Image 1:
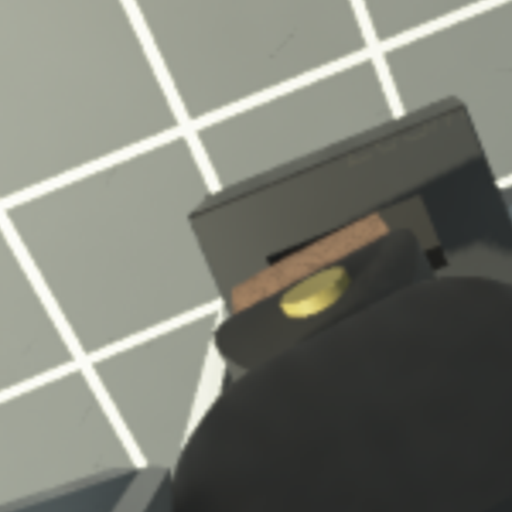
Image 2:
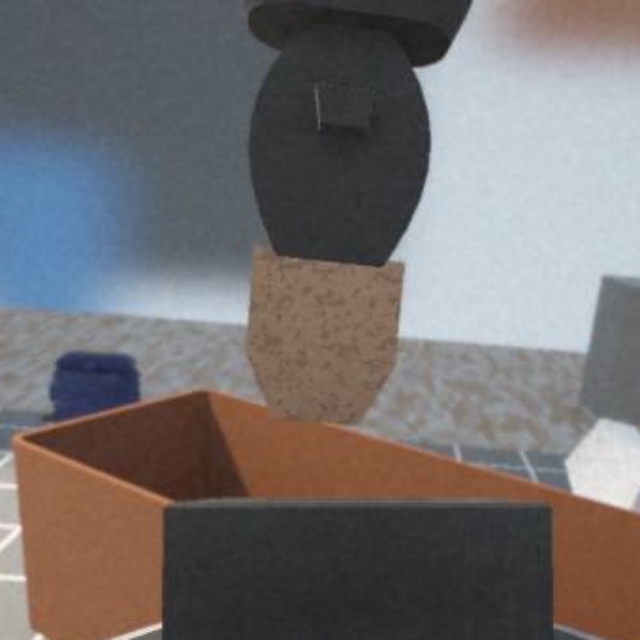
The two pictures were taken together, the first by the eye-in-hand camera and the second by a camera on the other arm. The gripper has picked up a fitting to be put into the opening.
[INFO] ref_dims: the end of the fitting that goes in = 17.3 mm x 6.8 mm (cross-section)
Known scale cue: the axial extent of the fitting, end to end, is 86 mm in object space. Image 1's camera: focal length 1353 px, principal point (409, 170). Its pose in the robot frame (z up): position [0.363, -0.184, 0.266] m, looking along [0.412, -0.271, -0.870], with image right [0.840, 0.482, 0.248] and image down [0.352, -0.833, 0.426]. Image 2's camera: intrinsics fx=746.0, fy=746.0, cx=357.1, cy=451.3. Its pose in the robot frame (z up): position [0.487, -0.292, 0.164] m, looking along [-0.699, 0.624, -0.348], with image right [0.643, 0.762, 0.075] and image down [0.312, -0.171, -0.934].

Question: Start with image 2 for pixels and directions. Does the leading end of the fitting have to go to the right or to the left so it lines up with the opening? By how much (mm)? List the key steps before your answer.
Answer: Tip at (314, 421), opening at (347, 499)
Gap along the axis ≈ 9.3 mm
Pushed straight in, it lands at (314, 499)
Its miss has a component of 33.7 px to the left
Scale that way ≈ 8.52 px/mm
Offset = 33.7 / 8.52 = 4.0 mm
=> 4.0 mm right
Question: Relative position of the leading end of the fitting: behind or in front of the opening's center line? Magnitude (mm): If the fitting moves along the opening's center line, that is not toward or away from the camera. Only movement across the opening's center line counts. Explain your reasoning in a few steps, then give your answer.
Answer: Tip at (314, 421), opening at (347, 499)
Gap along the axis ≈ 9.3 mm
Pushed straight in, it lands at (314, 499)
Its miss has a component of 0.4 px away from the viewer
Scale that way ≈ 0.13 px/mm
Offset = 0.4 / 0.13 = 3.1 mm
=> 3.1 mm behind
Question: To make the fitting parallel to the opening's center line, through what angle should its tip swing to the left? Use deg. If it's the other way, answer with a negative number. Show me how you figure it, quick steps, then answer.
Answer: Tip at (314, 421)
30 mm back along its center line: (337, 168)
If it were straight, that would be at (315, 176)
The difference has a component of 22.5 px to the right
At about 8.34 px/mm, that's 22.5 / 8.34 = 2.7 mm
Its rear end leans asin(2.7 / 30) = 5° that way, so its tip points to the left
=> -5
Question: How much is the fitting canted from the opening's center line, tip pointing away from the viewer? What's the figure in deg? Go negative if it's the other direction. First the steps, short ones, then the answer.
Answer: If it were straight, the fitting would be seen about 95° from end-on
It's seen about 89° from end-on
Its rear end leans 95 - 89 = 6° toward the viewer, so its tip points away from the viewer
=> 6
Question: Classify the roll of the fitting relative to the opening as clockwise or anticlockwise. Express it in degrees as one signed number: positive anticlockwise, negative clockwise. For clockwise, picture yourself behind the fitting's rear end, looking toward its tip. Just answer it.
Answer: 5
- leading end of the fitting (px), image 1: (313, 263)
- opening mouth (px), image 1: (357, 261)
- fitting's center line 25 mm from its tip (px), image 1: (335, 322)
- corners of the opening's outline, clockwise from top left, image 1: (265, 257), (419, 194), (448, 265), (295, 327)
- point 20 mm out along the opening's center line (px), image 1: (356, 293)
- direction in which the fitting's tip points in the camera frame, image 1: [-0.16, -0.15, 0.98]
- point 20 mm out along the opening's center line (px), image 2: (348, 327)
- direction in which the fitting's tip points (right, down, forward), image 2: [-0.09, 0.99, 0.05]
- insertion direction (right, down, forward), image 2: [0.00, 1.00, -0.05]
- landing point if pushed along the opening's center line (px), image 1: (315, 250)
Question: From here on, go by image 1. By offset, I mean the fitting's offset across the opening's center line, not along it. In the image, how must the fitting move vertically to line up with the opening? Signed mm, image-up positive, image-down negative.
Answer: -1.3 mm
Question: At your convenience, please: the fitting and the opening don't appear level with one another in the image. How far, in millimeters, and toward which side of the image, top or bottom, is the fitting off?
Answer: Toward the top, 1.3 mm
